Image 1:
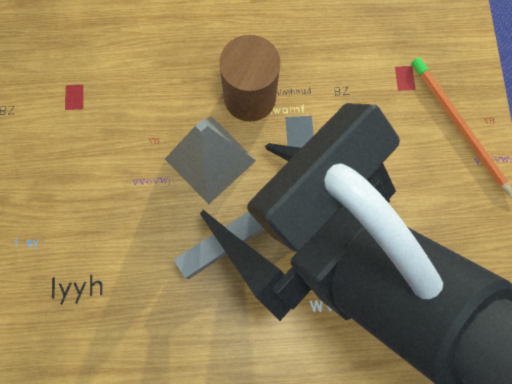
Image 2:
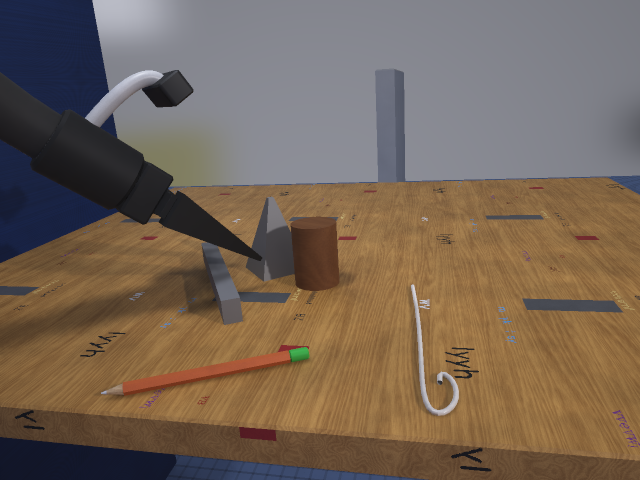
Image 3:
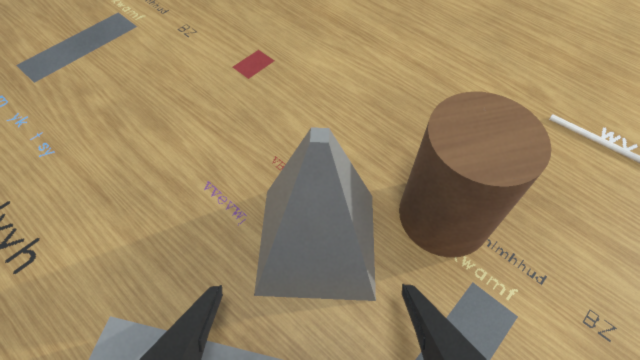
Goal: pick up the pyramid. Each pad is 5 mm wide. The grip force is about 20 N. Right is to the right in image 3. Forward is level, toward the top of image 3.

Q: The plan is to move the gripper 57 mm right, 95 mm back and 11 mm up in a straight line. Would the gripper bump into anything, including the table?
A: No.
